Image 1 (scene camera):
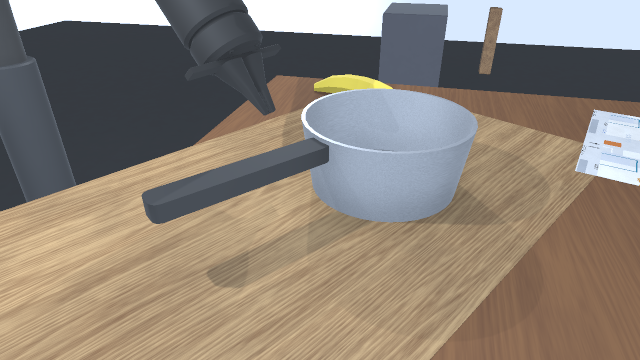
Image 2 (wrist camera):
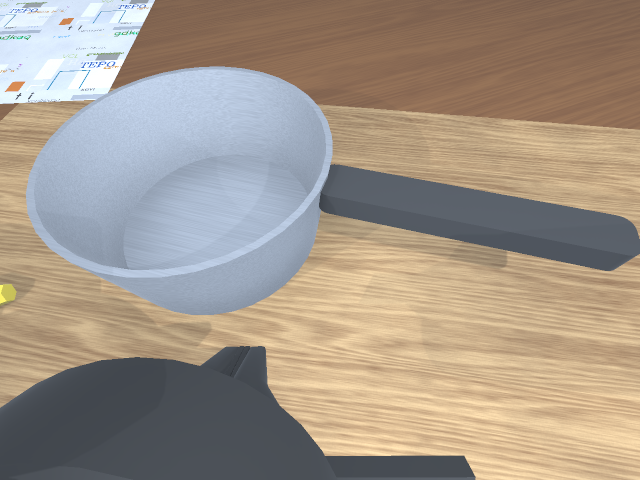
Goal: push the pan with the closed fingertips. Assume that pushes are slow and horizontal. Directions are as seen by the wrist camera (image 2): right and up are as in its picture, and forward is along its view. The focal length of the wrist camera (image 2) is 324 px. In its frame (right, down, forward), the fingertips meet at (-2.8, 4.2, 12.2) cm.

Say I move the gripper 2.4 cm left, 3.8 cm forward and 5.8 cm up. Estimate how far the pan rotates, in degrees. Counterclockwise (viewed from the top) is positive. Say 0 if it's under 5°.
0
